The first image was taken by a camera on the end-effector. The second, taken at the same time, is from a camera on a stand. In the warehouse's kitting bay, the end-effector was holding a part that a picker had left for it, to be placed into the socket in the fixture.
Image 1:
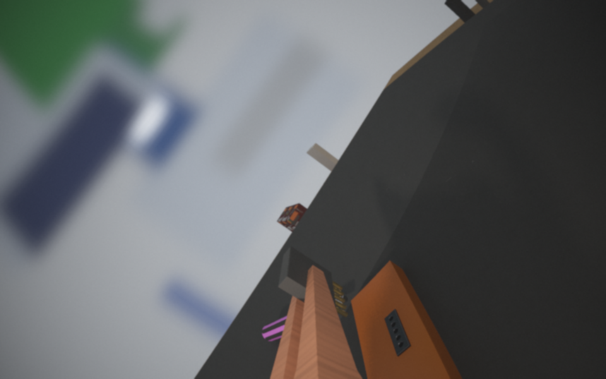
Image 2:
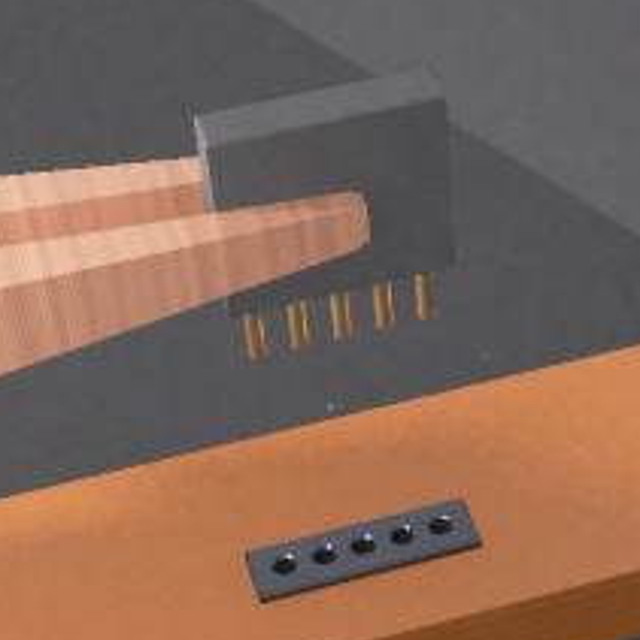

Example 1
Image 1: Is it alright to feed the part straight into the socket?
Yes. It's lined up and straight, so slide it straight in.
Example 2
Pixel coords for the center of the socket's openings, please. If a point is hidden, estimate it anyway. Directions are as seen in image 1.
(395, 330)
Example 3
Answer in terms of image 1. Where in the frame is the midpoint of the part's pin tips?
(343, 301)
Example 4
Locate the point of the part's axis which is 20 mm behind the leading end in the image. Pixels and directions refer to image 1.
(308, 279)
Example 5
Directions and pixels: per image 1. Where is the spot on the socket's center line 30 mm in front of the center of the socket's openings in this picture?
(352, 306)
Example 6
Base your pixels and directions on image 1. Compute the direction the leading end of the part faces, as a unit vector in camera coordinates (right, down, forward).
[0.80, 0.58, 0.14]
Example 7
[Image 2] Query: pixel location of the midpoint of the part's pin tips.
(342, 333)
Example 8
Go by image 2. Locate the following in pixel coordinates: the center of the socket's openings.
(363, 544)
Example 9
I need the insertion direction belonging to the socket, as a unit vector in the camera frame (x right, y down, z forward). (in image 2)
[0.04, 0.78, 0.63]
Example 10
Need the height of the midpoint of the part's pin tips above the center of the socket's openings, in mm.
35
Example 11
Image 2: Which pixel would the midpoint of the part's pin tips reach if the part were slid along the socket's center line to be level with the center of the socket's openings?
(363, 546)
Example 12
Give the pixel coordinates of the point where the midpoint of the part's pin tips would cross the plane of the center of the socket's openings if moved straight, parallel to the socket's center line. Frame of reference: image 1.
(395, 330)
